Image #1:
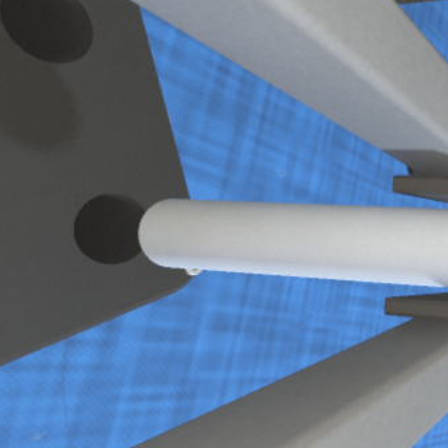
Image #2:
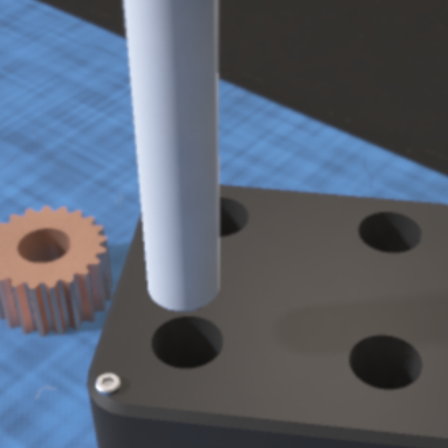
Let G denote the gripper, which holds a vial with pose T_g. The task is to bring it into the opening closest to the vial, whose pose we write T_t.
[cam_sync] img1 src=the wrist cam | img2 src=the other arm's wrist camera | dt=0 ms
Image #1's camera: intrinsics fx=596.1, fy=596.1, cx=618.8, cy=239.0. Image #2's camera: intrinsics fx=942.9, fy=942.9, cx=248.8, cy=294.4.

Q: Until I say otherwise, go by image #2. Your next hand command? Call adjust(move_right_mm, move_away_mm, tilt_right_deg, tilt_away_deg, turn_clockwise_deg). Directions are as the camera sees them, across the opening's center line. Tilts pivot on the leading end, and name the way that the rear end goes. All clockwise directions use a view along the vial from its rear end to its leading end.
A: adjust(0.0, 0.0, 0, 0, 0)
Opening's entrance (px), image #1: (113,229)
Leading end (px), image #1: (170,232)
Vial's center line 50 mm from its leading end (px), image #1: (384,244)
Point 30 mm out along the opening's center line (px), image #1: (229,236)
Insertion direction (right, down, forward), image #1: [-0.97, -0.05, 0.25]
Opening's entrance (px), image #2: (187,341)
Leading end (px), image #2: (184,288)
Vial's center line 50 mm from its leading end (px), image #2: (173,61)
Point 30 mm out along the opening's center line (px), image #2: (181,230)
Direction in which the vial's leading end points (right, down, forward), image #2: [-0.01, 0.71, 0.70]
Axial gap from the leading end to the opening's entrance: 15 mm
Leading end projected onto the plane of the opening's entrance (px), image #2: (187,341)
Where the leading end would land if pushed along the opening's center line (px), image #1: (113,229)
